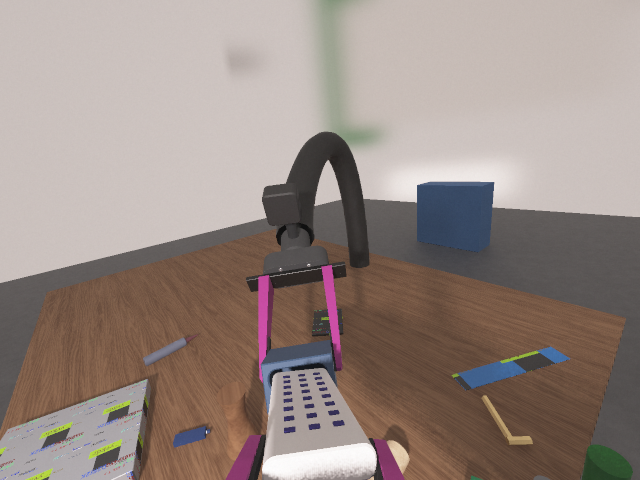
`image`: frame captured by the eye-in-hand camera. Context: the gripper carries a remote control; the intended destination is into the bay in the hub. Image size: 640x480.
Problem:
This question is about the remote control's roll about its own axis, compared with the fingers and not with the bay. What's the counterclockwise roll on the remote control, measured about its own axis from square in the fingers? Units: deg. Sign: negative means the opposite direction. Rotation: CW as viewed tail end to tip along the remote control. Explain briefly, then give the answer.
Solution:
Across its tip, its midline runs from (273,381) to (326,375)
Square in the fingers, that would run from (273,378) to (326,378)
So it's rolled about 6° counterclockwise
Answer: 6
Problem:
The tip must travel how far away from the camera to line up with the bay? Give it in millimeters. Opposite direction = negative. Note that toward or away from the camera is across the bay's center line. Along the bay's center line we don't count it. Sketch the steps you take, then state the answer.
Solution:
Tip at (300,378), bay at (297,377)
Gap along the axis ≈ 3.7 mm
Pushed straight in, it lands at (301,376)
Its miss has a component of 1.2 px toward the camera
Scale that way ≈ 1.29 px/mm
Offset = 1.2 / 1.29 = 0.9 mm
Answer: 0.9
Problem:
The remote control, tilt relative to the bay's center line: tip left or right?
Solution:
left
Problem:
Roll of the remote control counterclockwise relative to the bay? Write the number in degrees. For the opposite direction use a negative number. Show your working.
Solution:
Across its tip, its midline runs from (273,381) to (326,375)
Matched to the bay, that would run from (273,384) to (326,372)
So it's rolled about 6° clockwise
Answer: -6
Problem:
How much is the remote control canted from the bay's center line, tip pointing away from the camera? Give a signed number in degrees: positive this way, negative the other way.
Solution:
8
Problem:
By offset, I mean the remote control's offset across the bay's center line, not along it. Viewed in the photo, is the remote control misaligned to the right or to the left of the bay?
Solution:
Right
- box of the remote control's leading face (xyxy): [273, 369, 326, 388]
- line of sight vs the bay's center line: 22°
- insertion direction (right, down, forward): [0.02, 0.08, 1.00]
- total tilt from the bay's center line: 11°
